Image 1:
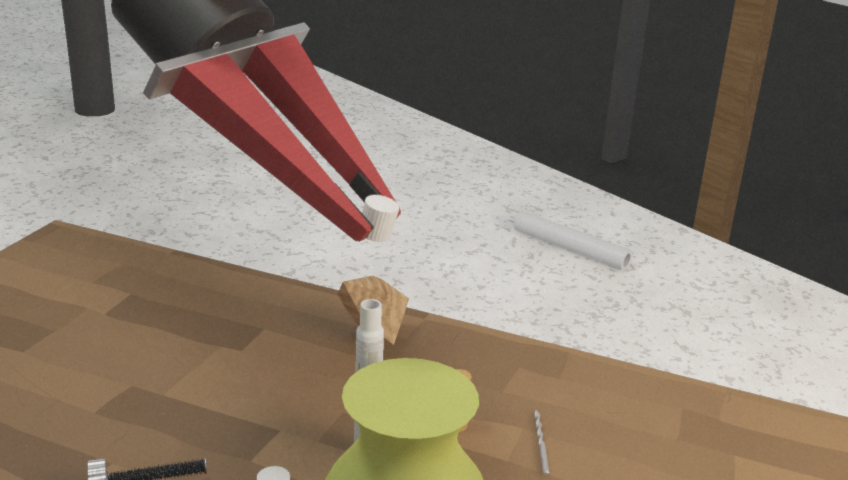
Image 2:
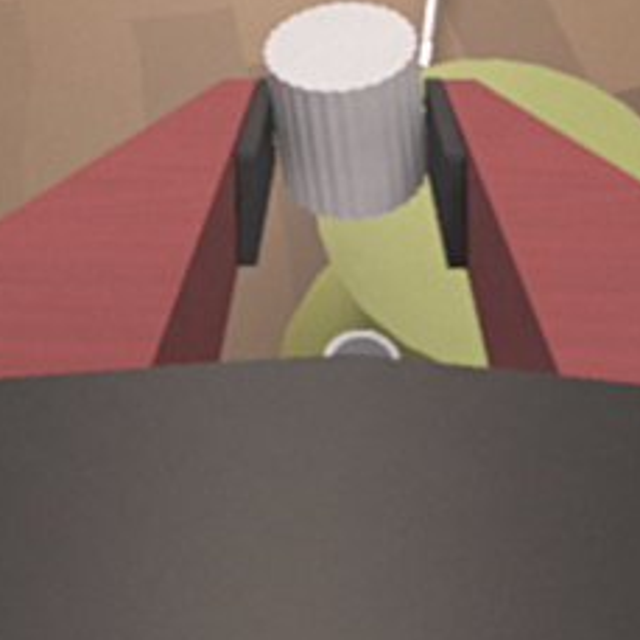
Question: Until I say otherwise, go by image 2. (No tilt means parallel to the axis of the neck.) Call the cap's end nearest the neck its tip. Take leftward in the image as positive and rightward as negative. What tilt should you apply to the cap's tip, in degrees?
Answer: 5°
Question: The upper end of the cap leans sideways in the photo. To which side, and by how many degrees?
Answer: Left, 5°
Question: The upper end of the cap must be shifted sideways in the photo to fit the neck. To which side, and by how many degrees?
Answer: Right, 5°
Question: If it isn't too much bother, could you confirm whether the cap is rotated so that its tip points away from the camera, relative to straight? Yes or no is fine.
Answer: No
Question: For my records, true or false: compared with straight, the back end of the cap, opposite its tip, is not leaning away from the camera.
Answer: False
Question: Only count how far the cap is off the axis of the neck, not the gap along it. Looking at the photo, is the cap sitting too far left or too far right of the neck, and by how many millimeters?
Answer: Too far left, 0.7 mm
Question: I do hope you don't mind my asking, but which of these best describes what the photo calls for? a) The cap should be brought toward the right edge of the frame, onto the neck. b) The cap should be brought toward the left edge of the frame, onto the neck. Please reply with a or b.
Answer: a
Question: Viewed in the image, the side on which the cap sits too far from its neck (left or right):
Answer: Left
